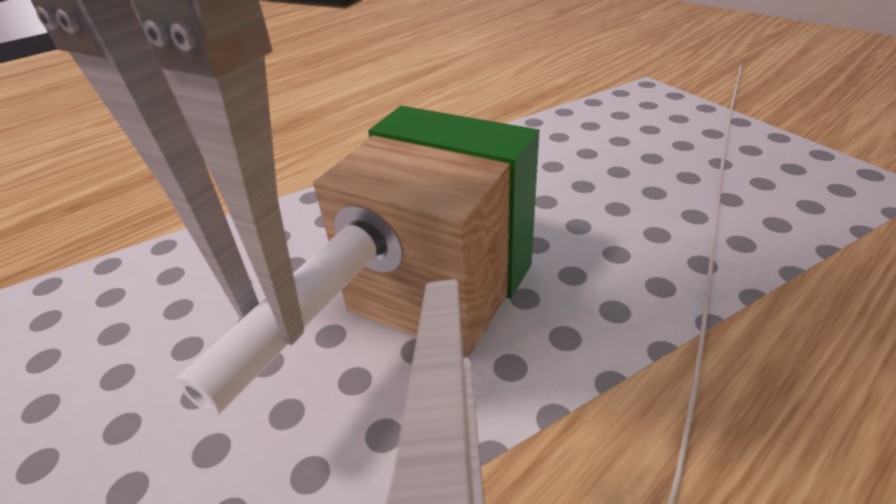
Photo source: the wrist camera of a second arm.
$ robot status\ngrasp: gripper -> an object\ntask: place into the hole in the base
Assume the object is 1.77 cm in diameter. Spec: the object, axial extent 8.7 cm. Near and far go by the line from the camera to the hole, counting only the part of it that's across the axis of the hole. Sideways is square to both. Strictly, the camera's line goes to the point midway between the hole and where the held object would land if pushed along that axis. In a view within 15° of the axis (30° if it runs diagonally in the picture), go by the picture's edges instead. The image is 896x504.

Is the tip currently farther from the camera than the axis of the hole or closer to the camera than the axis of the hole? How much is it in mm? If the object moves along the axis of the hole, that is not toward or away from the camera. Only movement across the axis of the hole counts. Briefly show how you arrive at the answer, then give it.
Tip at (358, 242), hole at (367, 240)
Gap along the axis ≈ 5.9 mm
Pushed straight in, it lands at (366, 234)
Its miss has a component of 3.5 px closer to the camera
Scale that way ≈ 1.37 px/mm
Offset = 3.5 / 1.37 = 2.6 mm
=> 2.6 mm closer
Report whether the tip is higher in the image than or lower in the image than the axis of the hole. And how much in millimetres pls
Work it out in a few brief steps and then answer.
Tip at (358, 242), hole at (367, 240)
Gap along the axis ≈ 5.9 mm
Pushed straight in, it lands at (366, 234)
Its miss has a component of 4.4 px up in the image
Scale that way ≈ 2.3 px/mm
Offset = 4.4 / 2.3 = 1.9 mm
=> 1.9 mm higher
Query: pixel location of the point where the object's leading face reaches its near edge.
(367, 233)
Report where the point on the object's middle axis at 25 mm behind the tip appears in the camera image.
(321, 278)
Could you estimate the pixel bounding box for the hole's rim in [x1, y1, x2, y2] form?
[350, 223, 385, 257]
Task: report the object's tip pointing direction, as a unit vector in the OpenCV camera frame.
[0.47, -0.58, 0.67]
